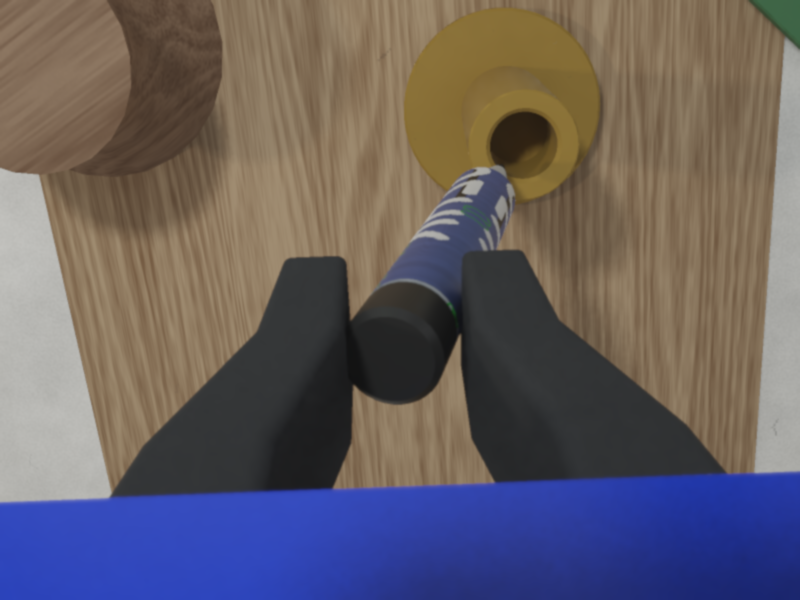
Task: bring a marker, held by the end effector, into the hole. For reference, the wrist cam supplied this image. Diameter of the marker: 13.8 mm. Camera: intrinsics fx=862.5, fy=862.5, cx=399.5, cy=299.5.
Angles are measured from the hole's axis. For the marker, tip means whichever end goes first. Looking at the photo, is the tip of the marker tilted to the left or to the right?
To the right.
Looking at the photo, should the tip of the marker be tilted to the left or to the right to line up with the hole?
To the left.
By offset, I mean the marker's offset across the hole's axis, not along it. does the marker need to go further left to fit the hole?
no
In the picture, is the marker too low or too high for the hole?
It's too low in the picture.
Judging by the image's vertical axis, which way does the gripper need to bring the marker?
Up
